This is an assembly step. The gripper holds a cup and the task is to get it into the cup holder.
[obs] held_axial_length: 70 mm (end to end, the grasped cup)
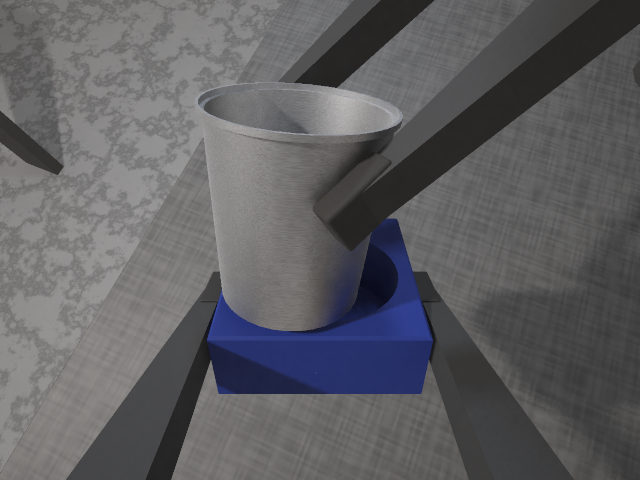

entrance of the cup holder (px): x=329, y=272
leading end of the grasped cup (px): x=290, y=284
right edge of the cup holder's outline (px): x=397, y=270
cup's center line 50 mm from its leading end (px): x=297, y=163
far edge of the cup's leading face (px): x=292, y=248
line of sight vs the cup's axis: 52.8°
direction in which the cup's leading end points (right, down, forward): [-0.08, 0.85, 0.51]
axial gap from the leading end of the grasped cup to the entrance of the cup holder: 3 mm
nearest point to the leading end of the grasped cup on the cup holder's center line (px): x=329, y=266
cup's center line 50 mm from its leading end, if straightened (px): x=284, y=166
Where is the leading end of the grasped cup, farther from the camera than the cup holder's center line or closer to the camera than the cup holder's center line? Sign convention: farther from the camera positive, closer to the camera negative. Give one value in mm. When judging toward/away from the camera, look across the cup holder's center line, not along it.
-11
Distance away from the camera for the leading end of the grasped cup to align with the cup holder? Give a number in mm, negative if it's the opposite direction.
11
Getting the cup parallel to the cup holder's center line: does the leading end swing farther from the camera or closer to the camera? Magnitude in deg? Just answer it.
farther, 2.9°
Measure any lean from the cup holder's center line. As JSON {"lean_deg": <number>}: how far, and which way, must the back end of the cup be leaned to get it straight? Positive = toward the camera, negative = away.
{"lean_deg": 2.9}
